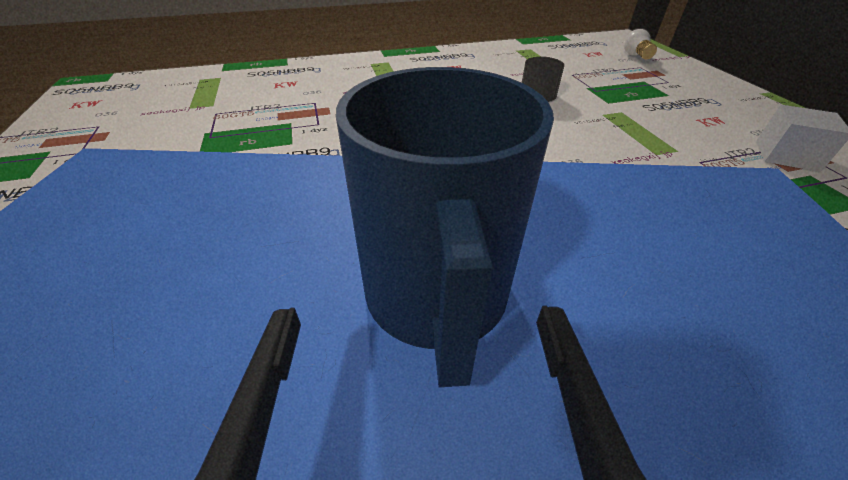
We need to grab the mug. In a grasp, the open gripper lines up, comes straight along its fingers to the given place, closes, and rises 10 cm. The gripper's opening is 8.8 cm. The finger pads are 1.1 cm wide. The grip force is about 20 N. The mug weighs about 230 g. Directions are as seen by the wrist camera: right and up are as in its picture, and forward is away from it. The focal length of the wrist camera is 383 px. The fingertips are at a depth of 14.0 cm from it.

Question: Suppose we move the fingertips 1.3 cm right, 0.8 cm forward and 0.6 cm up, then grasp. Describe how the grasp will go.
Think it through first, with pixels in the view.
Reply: Open fingertips: (339, 296) and (566, 295)
Their height above the table: 4.3 cm
Way in: clear.
The fingers overlap it by 2.6 cm from their tips.
Width at the pads: 1.1 cm
Once gripped, the pads press on it head-on.
Weight: about 230 g
Center of mass: (440, 234)
The pads can hold that.
Answer: It's held firmly, and lifts cleanly.

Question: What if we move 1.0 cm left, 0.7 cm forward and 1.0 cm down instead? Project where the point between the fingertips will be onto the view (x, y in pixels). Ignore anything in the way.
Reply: (394, 337)

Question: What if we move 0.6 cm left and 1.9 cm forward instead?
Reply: (405, 305)

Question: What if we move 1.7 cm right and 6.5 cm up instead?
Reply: (465, 136)
